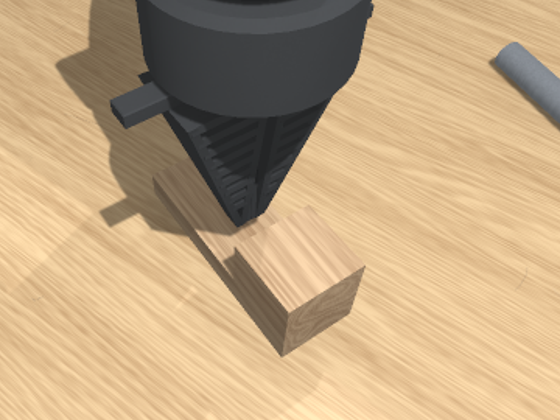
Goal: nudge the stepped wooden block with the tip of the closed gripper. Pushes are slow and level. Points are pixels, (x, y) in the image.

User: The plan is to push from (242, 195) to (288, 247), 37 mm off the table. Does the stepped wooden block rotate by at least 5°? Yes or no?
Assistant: No
